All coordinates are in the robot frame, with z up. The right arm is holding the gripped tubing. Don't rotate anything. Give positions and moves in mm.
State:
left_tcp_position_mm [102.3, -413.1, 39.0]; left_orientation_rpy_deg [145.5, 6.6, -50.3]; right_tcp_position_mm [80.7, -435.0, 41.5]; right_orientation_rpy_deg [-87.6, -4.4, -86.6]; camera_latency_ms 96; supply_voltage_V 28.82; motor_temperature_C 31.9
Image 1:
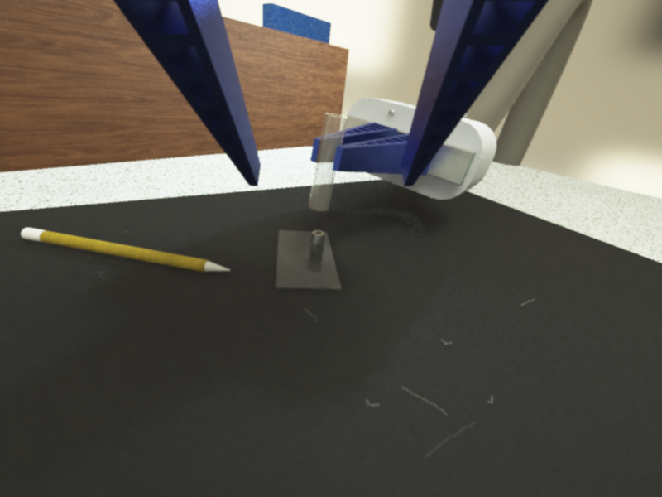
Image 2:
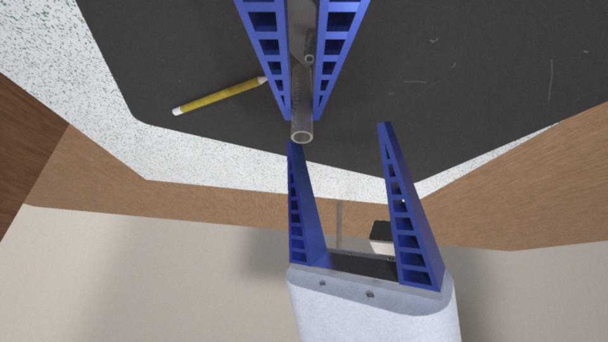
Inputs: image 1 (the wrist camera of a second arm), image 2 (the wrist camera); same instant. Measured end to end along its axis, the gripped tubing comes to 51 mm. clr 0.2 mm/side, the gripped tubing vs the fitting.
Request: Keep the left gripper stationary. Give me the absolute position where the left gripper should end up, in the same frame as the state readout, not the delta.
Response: [102.3, -413.1, 39.0]

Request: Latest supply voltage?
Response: 28.82 V
